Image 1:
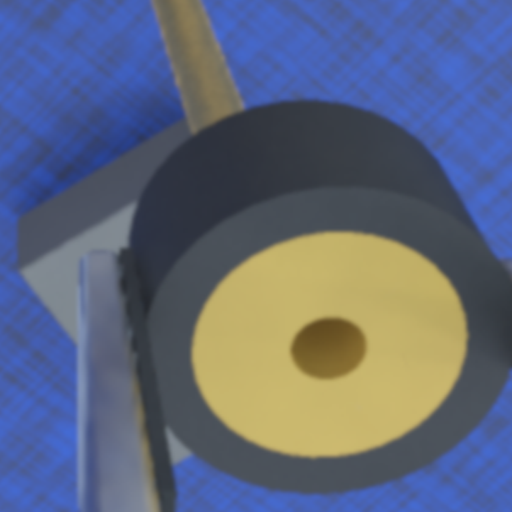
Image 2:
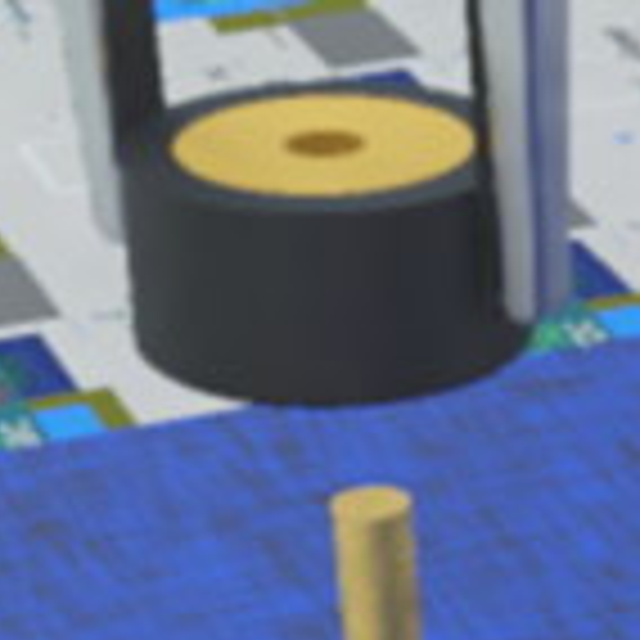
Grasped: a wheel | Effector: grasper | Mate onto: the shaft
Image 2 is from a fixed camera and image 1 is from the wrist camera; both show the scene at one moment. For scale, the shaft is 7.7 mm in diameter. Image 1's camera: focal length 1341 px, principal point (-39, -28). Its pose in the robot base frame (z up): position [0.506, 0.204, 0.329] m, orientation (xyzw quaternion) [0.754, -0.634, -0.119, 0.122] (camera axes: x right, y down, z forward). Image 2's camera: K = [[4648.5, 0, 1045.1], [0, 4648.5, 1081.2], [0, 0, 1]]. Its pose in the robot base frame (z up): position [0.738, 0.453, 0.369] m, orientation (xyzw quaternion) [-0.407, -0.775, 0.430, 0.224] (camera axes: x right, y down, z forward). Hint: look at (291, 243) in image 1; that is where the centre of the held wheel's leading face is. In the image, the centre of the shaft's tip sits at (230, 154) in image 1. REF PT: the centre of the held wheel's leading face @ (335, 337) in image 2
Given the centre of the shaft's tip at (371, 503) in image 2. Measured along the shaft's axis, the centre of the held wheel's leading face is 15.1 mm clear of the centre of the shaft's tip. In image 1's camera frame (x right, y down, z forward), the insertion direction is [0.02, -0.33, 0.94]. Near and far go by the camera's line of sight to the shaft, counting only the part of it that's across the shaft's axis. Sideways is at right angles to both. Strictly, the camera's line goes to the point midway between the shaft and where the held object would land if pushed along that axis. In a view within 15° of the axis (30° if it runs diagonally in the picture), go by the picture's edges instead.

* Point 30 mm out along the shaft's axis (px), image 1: (276, 284)
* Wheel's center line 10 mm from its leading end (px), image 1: (309, 294)
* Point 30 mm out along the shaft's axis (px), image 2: (345, 214)
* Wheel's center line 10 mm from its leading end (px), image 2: (330, 239)
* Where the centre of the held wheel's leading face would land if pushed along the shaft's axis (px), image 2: (348, 478)
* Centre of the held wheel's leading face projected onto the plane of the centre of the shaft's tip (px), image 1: (267, 182)
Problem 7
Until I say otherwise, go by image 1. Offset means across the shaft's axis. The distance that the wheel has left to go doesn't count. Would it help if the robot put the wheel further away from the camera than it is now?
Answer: No
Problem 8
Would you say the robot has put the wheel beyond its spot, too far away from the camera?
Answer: Yes
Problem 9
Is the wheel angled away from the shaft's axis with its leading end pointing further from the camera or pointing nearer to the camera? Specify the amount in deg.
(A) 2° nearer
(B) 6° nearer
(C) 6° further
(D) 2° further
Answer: A
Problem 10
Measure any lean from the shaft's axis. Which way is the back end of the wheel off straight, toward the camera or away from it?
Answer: Away from the camera, by 2°.
